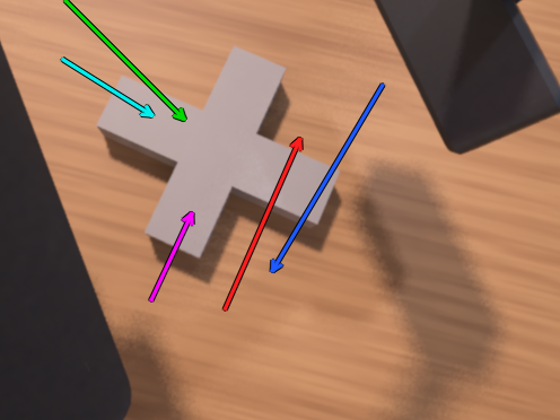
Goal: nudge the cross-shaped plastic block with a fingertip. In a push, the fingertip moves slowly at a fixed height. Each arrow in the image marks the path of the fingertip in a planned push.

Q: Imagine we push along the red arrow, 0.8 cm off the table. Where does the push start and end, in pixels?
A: From (225, 309) to (299, 139)

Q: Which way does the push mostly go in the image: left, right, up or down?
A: up

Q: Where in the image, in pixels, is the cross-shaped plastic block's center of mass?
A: (216, 152)

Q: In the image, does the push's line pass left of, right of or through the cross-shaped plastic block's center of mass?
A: Right of it

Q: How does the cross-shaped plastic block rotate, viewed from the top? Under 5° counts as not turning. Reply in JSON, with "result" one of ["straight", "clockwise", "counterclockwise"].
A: {"result": "counterclockwise"}
